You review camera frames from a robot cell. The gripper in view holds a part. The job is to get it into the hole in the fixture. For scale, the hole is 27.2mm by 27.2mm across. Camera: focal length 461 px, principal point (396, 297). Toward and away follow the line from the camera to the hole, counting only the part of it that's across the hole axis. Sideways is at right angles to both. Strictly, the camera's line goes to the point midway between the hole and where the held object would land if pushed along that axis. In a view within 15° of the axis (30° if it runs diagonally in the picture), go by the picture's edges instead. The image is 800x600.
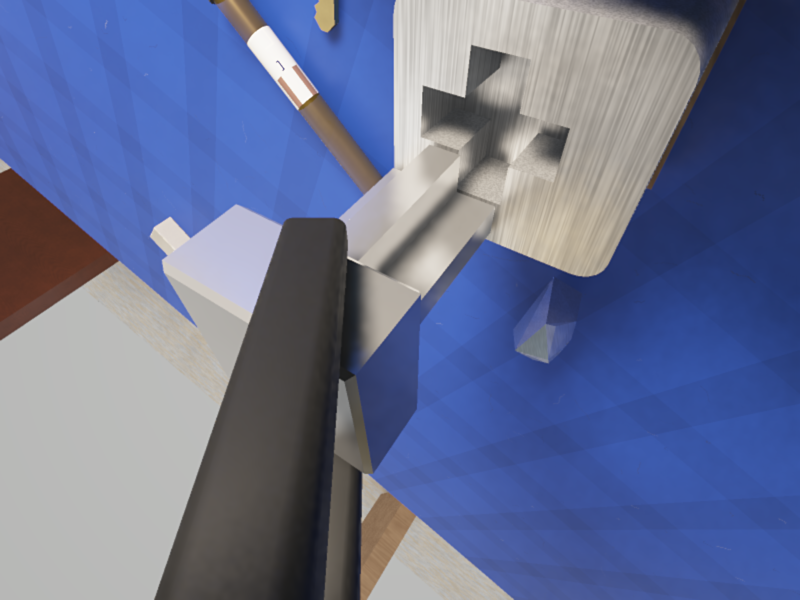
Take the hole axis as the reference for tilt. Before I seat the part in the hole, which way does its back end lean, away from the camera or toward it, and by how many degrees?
Away from the camera, by 1.7 degrees.
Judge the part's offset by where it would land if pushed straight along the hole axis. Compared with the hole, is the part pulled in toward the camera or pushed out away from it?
Pushed out
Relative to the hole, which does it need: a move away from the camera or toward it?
toward
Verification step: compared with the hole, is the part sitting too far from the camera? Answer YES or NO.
YES
